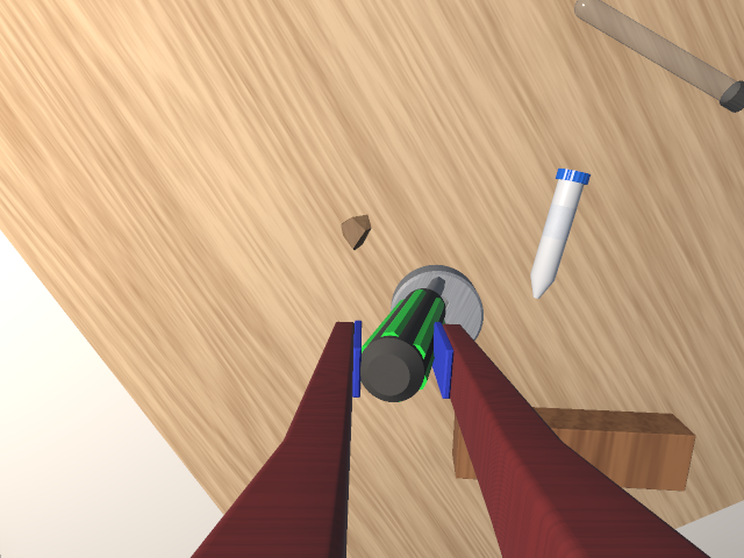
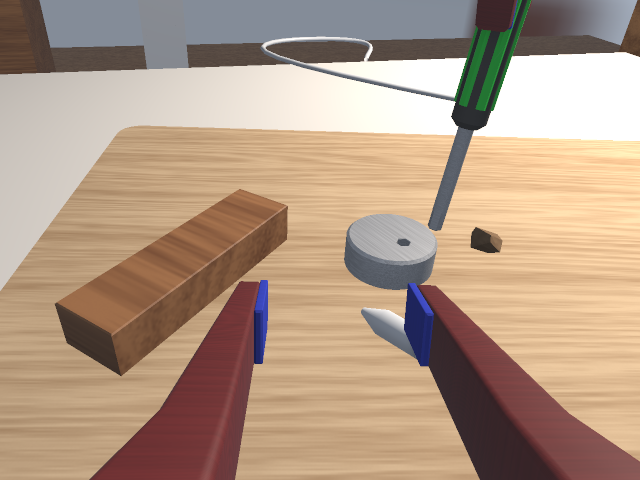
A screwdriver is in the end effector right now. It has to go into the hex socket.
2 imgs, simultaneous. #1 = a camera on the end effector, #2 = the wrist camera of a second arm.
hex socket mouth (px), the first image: (441, 303)
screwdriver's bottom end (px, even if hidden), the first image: (438, 283)
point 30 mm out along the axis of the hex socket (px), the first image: (446, 322)
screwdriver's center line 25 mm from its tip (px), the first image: (432, 293)
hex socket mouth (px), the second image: (403, 242)
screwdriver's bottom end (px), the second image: (434, 228)
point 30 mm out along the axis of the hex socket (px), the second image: (412, 191)
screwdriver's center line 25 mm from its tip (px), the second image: (448, 182)
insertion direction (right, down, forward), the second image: [-0.05, 0.83, 0.56]
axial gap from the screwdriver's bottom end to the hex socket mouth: 12.2 mm
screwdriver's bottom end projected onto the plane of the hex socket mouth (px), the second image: (429, 247)
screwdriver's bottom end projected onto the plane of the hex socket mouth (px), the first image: (437, 277)

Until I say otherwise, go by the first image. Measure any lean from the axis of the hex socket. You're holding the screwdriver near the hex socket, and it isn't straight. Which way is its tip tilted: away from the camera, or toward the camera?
away

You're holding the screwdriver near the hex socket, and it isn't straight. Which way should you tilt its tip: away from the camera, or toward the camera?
toward

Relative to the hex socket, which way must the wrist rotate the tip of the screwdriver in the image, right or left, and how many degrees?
Left, 8 degrees

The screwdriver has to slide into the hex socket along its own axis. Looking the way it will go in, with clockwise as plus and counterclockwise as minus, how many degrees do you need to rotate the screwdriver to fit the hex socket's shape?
+22°

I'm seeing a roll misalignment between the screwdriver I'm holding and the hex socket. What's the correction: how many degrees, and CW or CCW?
22° CW

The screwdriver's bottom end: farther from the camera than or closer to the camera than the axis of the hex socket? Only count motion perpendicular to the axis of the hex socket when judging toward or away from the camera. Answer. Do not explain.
closer
